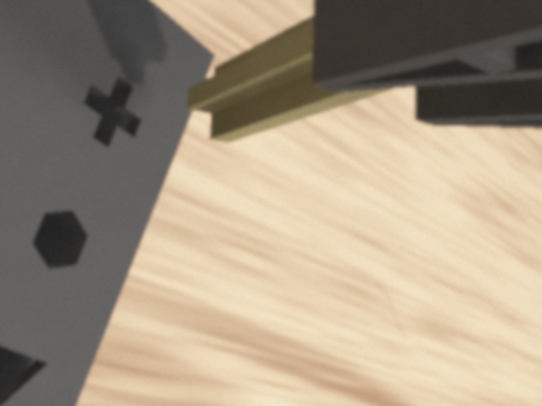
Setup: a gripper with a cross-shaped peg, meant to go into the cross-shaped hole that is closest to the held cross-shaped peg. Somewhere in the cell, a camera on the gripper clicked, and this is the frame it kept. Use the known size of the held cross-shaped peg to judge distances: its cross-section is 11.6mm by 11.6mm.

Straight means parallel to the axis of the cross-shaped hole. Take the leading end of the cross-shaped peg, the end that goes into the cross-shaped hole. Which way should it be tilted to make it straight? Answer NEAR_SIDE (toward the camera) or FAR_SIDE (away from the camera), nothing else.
NEAR_SIDE
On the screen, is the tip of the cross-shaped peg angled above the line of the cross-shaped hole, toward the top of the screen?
No
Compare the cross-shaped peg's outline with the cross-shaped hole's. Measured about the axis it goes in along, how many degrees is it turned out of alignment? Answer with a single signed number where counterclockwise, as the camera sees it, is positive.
+18 degrees
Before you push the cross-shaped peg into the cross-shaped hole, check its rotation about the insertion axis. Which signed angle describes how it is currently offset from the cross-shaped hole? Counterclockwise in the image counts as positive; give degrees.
+18°
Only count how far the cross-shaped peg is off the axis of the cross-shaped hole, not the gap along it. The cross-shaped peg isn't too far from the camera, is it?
Yes, it is.
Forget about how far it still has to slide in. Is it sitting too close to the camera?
No
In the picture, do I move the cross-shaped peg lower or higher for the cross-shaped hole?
Move it lower in the picture.
